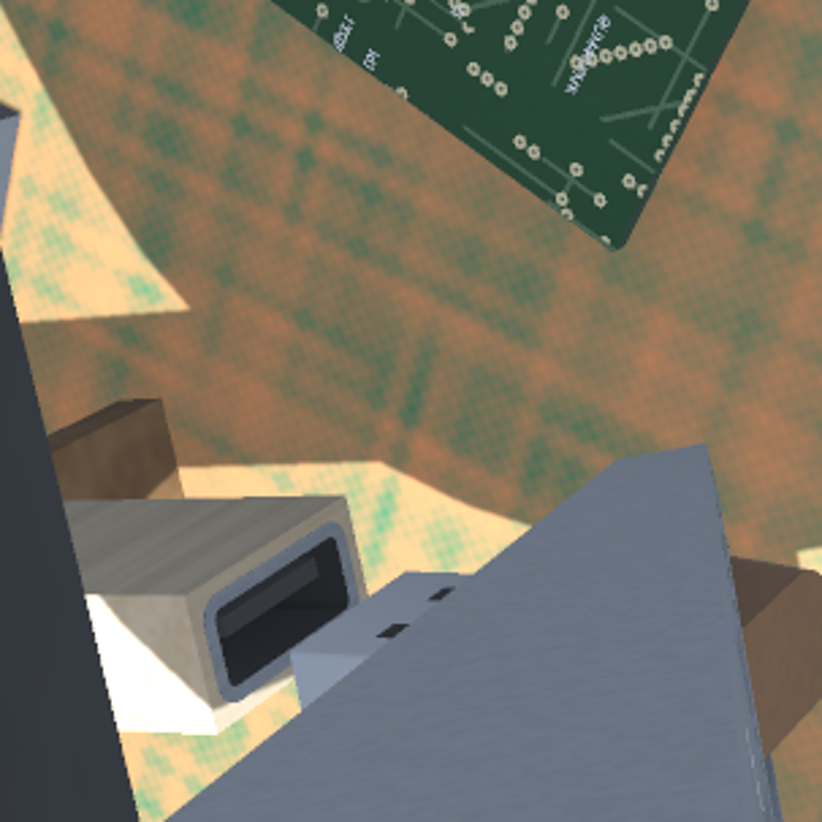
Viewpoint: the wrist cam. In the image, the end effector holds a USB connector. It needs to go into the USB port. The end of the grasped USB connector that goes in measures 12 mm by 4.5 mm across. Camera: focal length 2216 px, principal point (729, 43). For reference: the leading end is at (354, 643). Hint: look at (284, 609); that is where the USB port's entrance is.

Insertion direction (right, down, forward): [-0.87, 0.11, 0.47]
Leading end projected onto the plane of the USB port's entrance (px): (234, 641)
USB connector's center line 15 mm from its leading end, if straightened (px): (559, 646)
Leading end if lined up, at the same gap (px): (402, 610)
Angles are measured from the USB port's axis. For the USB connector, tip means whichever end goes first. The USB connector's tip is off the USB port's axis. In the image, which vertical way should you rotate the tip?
Down
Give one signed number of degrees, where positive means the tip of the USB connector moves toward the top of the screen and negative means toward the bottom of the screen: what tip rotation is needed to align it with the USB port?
-2
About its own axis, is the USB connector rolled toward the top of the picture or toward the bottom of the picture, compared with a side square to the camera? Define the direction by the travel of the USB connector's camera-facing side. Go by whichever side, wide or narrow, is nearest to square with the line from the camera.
Down
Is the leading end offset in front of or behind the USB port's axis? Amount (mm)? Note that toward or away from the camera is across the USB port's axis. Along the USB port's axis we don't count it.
5 mm in front
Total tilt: 2°
